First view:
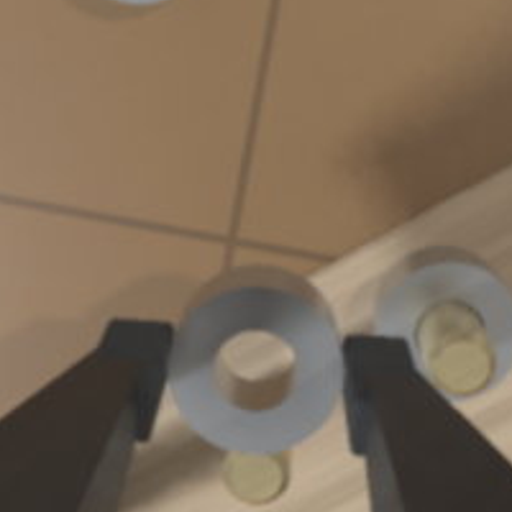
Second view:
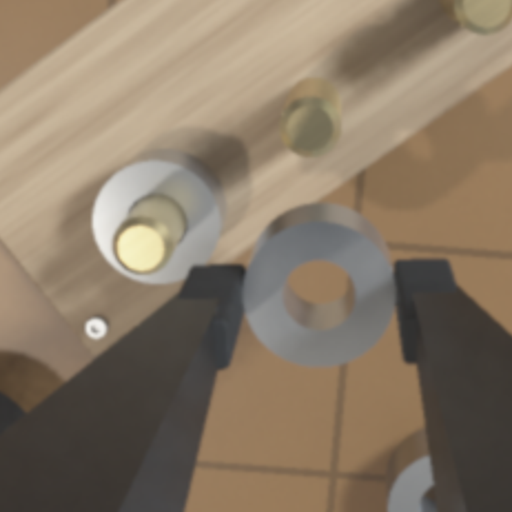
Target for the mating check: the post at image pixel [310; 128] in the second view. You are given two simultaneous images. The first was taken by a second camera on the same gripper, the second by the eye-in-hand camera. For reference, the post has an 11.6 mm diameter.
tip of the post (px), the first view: [256, 477]
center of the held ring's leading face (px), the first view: [258, 343]
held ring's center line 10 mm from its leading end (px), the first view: [256, 364]
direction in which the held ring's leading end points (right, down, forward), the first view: [0.01, -0.19, 0.98]
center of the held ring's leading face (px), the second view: [320, 271]
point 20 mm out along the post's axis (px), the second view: [307, 150]
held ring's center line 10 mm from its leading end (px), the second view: [319, 289]
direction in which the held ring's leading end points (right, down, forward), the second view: [0.00, -0.18, 0.98]
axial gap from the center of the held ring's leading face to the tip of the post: 6 mm
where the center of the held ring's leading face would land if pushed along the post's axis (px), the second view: [321, 261]
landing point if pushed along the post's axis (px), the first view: [259, 331]
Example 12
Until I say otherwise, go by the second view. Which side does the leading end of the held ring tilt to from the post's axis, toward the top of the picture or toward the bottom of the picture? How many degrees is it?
0.0°
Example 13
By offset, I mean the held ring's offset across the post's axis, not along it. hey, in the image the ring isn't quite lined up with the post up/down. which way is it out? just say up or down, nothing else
down
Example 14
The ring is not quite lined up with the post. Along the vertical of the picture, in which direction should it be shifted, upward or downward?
Upward
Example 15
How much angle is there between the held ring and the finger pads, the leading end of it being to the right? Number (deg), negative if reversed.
-0.4
